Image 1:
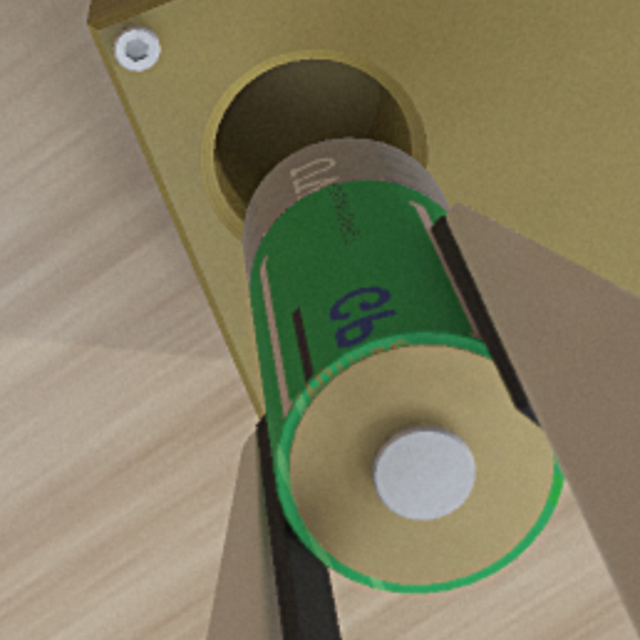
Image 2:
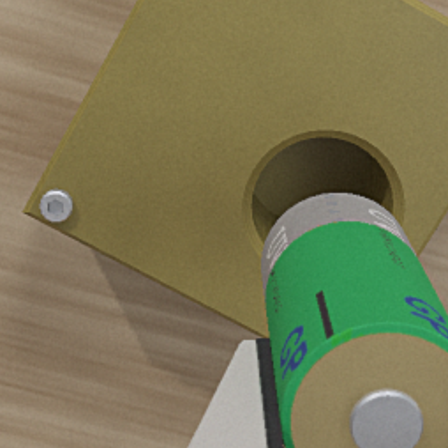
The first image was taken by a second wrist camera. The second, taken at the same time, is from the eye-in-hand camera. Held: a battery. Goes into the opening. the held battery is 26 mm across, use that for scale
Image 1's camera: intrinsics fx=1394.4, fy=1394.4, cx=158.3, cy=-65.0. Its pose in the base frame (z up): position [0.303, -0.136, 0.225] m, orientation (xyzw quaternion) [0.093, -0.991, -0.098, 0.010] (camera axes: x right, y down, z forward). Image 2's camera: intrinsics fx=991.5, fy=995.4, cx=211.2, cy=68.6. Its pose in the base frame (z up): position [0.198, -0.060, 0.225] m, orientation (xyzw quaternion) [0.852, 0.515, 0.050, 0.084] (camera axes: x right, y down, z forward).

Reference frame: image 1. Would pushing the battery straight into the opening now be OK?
Yes. It's lined up and straight, so slide it straight in.
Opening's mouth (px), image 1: [314, 159]
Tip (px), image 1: [346, 236]
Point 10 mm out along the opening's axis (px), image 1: [322, 184]
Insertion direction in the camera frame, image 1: [0.00, -0.20, 0.98]
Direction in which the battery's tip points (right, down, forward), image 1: [0.00, -0.20, 0.98]
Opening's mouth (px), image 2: [323, 209]
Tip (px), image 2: [335, 263]
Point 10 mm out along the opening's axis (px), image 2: [329, 226]
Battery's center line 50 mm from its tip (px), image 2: [385, 421]
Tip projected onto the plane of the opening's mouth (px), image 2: [318, 208]
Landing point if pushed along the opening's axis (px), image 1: [319, 154]
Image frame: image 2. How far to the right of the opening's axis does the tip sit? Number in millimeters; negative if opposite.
-0.9
